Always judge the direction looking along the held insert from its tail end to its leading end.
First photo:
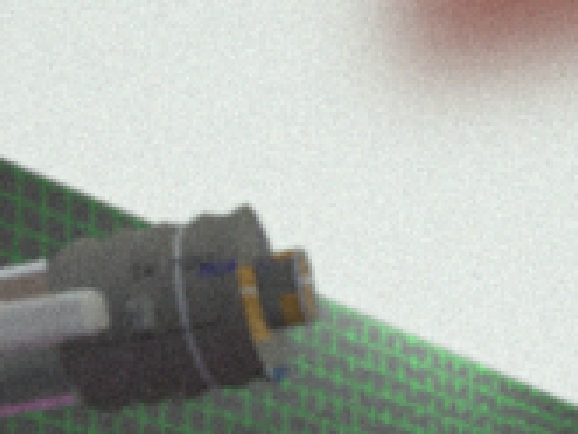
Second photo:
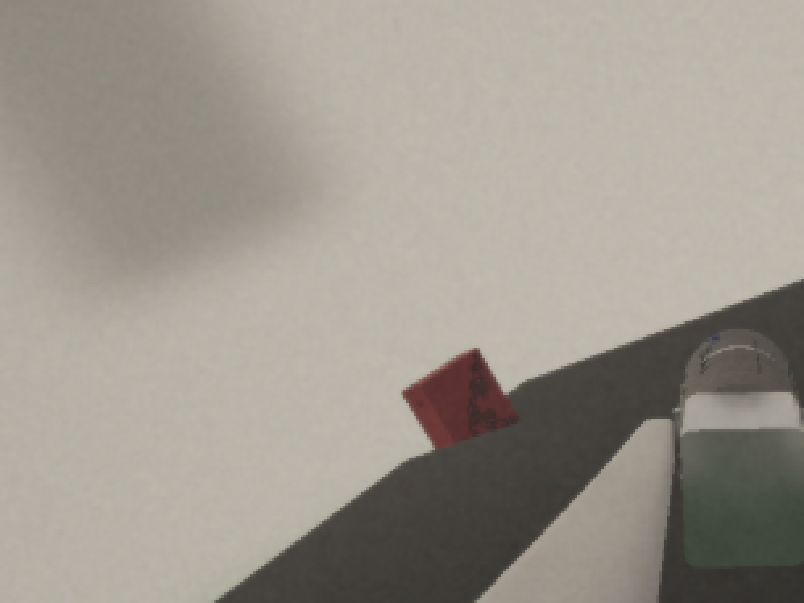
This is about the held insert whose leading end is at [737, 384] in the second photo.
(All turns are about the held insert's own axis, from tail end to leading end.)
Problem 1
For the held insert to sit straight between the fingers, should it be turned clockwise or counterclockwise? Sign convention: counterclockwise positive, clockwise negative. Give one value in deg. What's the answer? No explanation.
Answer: 2
